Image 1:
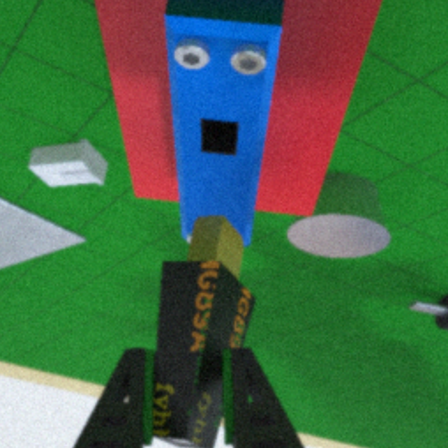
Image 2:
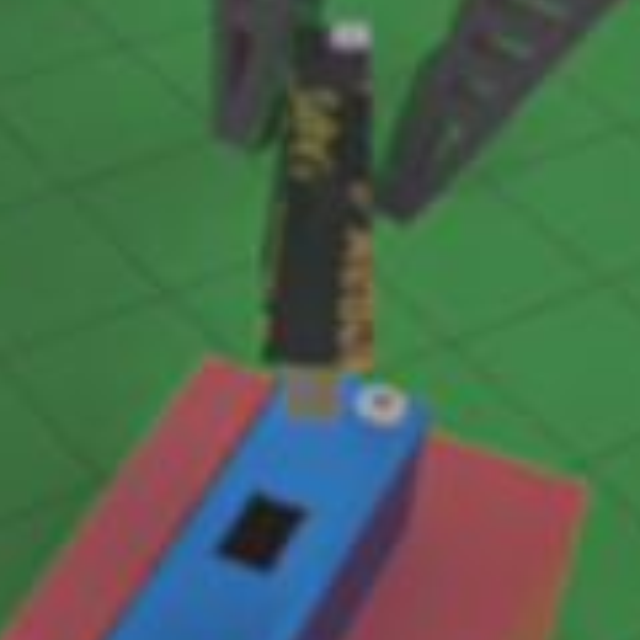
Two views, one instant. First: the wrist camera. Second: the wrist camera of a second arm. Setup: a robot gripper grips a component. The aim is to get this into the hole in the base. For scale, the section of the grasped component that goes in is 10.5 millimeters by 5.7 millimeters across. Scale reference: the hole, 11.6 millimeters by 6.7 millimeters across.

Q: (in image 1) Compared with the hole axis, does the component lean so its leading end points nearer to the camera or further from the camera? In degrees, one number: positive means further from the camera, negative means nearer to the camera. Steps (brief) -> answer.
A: Leading end at (220,226)
30 mm back along its center line: (192,383)
If it were straight, that would be at (200,383)
The difference has a component of 0.6 px further from the camera
At about 1.2 px/mm, that's 0.6 / 1.2 = 0.5 mm
Its back end leans asin(0.5 / 30) = 1° that way, so its leading end points nearer to the camera
So: -1
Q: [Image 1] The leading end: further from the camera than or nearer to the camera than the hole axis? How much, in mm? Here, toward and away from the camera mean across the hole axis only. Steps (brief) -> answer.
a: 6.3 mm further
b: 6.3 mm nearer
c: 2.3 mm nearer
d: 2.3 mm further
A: Image 1: leading end at (220,226), hole at (219,137)
Image 2: leading end at (309,391), hole at (261,531)
Let g be the gap along the axis, d the offset away from image 1's camera, and s the offset to the right in image 1
s ≈ 2.6 mm
In image 1 it looks 15.8 mm out along the axis: 0.85 g + 0.53 d - 0.01 s = 15.8
In image 2 it looks 15.3 mm out along the axis: 0.72 g - 0.65 d - 0.25 s = 15.3
Solving: g = 20.1 mm, d = -2.3 mm
So: c
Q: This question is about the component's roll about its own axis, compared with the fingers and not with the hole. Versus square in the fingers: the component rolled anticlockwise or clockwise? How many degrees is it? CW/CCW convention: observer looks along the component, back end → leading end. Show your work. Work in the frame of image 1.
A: Across its leading end, its midline runs from (209,226) to (233,226)
Square in the fingers, that would run from (207,224) to (234,228)
So it's rolled about 25° anticlockwise
So: 25 deg anticlockwise
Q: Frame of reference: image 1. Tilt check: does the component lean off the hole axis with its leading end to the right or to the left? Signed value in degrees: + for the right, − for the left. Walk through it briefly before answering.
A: Leading end at (220,226)
30 mm back along its center line: (192,383)
If it were straight, that would be at (200,383)
The difference has a component of 7.3 px to the left
At about 5.78 px/mm, that's 7.3 / 5.78 = 1.3 mm
Its back end leans asin(1.3 / 30) = 2° that way, so its leading end points to the right
So: 2
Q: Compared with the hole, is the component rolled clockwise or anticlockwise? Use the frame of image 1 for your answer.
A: Anticlockwise
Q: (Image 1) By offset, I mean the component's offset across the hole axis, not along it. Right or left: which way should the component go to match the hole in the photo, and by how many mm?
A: Left, 2.6 mm
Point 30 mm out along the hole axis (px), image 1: (199,278)
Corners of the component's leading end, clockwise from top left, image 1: (199,215), (223,214), (241,236), (218,237)
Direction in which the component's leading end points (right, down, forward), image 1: [0.17, -0.94, 0.29]
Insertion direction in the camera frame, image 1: [0.13, -0.94, 0.31]
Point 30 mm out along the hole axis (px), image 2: (286,321)
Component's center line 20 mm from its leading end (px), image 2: (320,237)
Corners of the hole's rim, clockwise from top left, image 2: (254,490), (308,509), (268,574), (212,553)
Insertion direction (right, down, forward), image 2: [-0.04, 0.68, 0.73]
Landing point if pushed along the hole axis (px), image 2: (290,527)
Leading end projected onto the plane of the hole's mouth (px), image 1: (233,133)
